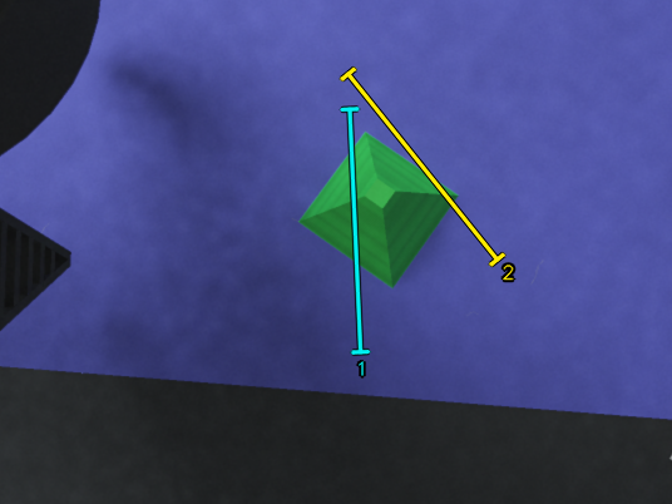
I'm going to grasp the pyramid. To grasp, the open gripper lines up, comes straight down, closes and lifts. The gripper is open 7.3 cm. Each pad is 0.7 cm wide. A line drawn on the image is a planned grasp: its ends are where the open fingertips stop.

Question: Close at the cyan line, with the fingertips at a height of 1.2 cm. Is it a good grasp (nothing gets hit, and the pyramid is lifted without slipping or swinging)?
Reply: No.
